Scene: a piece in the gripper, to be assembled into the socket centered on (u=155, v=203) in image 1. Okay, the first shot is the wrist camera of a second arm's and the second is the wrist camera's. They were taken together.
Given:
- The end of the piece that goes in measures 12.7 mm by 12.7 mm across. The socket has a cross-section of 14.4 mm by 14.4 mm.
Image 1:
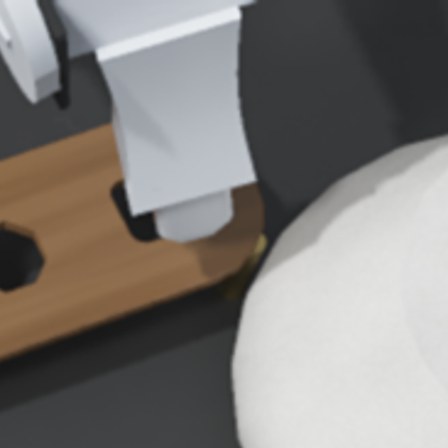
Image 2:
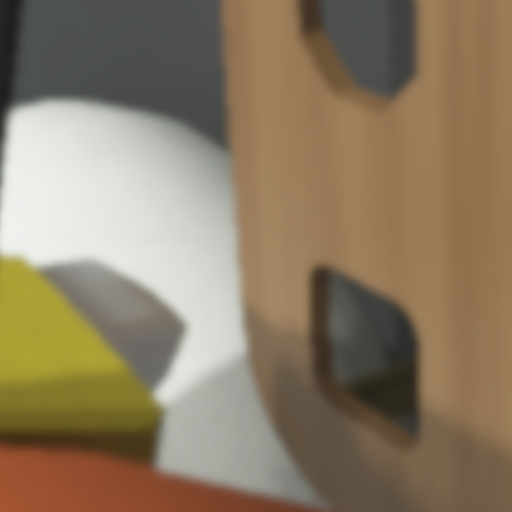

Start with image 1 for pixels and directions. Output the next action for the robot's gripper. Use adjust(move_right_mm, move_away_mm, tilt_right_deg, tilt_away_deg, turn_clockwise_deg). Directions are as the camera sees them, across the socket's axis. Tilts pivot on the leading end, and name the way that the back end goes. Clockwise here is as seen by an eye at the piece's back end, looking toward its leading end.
adjust(-7.5, 10.3, 18, 2, -15)
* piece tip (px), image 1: (193, 222)
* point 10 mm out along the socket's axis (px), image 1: (165, 170)
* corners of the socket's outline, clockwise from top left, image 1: (104, 185), (173, 161), (207, 222), (137, 247)
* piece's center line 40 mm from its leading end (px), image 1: (167, 55)
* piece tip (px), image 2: (153, 332)
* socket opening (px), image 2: (362, 356)
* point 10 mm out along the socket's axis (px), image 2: (256, 391)
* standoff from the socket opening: 12.1 mm
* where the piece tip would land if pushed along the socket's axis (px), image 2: (271, 293)
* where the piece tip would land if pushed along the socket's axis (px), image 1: (180, 260)

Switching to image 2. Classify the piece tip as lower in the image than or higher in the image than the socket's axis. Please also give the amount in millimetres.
higher, 7.9 mm

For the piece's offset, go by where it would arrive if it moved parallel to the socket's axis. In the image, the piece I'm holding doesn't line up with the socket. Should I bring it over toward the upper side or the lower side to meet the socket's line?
lower

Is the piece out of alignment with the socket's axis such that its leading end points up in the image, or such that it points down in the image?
down

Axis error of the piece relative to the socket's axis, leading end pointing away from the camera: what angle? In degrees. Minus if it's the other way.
17

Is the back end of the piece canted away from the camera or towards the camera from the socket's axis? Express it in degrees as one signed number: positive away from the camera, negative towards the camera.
-17
